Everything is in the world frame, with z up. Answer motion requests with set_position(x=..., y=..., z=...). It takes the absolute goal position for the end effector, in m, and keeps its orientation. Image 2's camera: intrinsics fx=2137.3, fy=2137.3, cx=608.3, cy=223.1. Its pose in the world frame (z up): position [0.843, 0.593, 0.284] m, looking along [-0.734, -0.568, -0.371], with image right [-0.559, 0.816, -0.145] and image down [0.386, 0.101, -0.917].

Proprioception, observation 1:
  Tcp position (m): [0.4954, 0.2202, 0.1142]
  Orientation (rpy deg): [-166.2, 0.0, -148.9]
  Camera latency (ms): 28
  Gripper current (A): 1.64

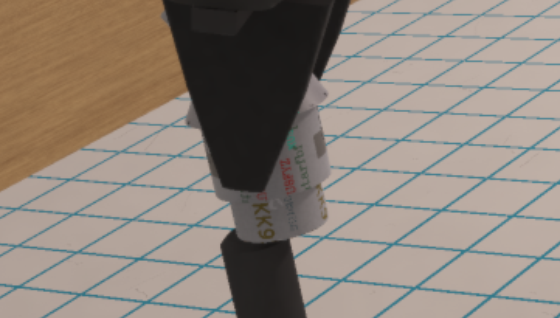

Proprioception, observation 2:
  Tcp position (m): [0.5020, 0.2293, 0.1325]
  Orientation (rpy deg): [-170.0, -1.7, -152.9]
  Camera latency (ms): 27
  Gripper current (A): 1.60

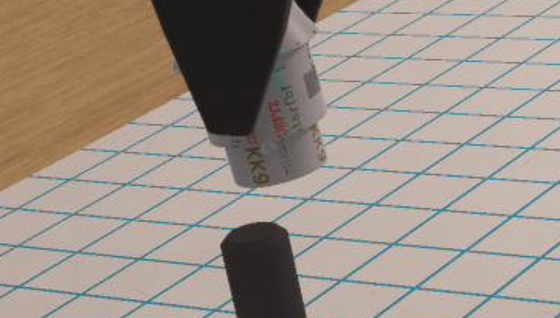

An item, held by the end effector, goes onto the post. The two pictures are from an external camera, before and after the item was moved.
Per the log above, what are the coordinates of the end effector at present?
[0.5020, 0.2293, 0.1325]

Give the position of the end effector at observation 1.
[0.4954, 0.2202, 0.1142]
